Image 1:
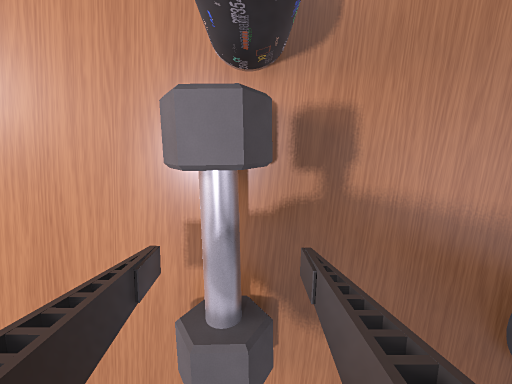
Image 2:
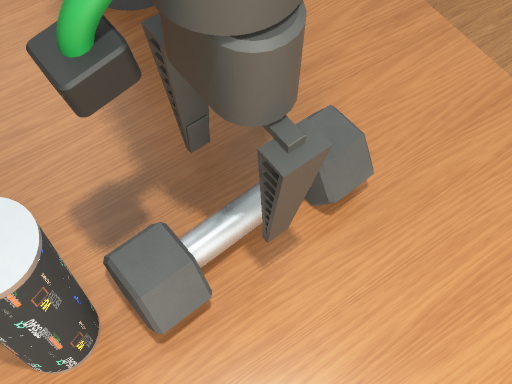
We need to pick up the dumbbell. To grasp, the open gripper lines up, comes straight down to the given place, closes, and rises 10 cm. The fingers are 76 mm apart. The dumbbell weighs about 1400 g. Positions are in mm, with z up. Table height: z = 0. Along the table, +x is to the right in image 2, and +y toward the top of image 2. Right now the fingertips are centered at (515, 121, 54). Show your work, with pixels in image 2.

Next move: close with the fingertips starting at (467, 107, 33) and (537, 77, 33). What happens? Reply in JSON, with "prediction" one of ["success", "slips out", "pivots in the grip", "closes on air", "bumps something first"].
Open fingertips: (163, 221) and (270, 263)
Their height above the table: 33 mm
Way in: a finger hits the dumbbell at (155, 223).
Answer: {"prediction": "bumps something first"}
